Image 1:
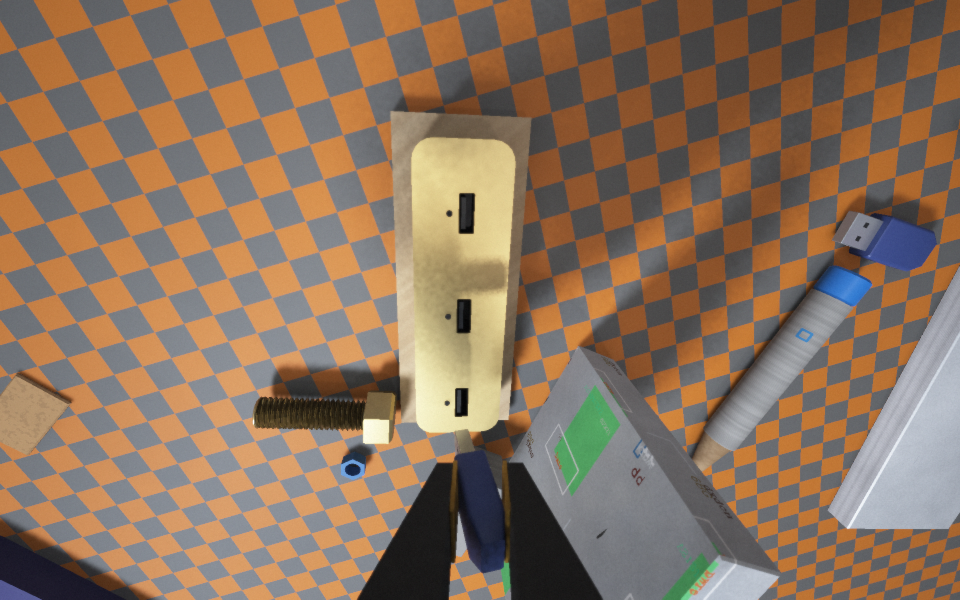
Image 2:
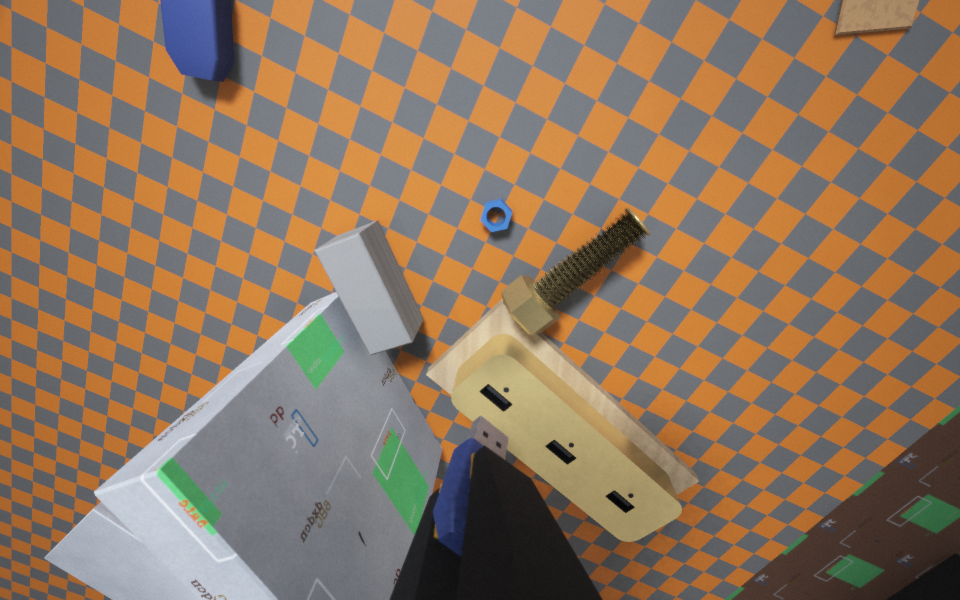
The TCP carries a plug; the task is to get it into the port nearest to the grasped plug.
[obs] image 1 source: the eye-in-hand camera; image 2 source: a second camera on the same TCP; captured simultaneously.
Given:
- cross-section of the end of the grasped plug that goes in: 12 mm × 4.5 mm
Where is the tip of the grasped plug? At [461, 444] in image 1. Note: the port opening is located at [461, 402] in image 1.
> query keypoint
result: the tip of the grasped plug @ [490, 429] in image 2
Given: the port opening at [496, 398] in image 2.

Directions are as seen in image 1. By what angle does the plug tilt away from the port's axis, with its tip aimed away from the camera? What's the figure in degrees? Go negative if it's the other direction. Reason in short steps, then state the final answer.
Tip at [461, 444]
30 mm back along its center line: [484, 525]
If it were straight, that would be at [468, 524]
The difference has a component of 4.1 px away from the camera
At about 2.87 px/mm, that's 4.1 / 2.87 = 1.4 mm
Its back end leans asin(1.4 / 30) = 3° that way, so its tip points towards the camera
Final answer: -3

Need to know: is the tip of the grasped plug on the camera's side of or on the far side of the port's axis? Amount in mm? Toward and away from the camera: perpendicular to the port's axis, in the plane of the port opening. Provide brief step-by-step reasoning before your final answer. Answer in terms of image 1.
Image 1: tip at [461, 444], port at [461, 402]
Image 2: tip at [490, 429], port at [496, 398]
Let g be the gap along the axis, d the offset away from image 1's camera, and s the offset to the right in image 1
s ≈ -1.2 mm
In image 1 it looks 12.8 mm out along the axis: 0.58 g + 0.82 d + 0.01 s = 12.8
In image 2 it looks 9.8 mm out along the axis: 0.59 g - 0.46 d + 0.66 s = 9.8
Solving: g = 19.4 mm, d = 1.9 mm
Final answer: far side, 1.9 mm

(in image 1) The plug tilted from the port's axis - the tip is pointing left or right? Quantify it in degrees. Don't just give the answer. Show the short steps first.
Tip at [461, 444]
30 mm back along its center line: [484, 525]
If it were straight, that would be at [468, 524]
The difference has a component of 16.1 px right
At about 3.92 px/mm, that's 16.1 / 3.92 = 4.1 mm
Its back end leans asin(4.1 / 30) = 8° that way, so its tip points left
Final answer: left, 8°

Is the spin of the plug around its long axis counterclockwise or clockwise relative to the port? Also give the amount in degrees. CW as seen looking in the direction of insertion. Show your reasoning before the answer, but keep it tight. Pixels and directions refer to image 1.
Across its tip, its midline runs from [454, 445] to [468, 442]
Matched to the port, that would run from [454, 444] to [468, 443]
So it's rolled about 2° counterclockwise
Final answer: counterclockwise, 2°

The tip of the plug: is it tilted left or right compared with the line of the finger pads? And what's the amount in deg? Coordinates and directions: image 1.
left, 13°
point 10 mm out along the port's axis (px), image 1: [463, 419]
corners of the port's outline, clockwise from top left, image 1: [455, 388], [468, 387], [467, 416], [454, 416]
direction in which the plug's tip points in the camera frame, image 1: [-0.23, -0.39, 0.89]
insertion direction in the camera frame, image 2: [0.08, -0.39, 0.92]
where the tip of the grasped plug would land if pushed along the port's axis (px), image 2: [493, 392]
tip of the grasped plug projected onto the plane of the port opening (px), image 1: [458, 407]

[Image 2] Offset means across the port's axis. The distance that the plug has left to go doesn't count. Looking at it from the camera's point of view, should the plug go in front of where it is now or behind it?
behind

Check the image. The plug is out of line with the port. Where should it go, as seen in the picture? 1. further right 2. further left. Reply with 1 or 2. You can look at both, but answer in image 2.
1

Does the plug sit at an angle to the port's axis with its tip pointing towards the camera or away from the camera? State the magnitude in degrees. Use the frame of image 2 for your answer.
towards, 5°

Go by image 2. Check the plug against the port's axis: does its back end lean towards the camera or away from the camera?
away
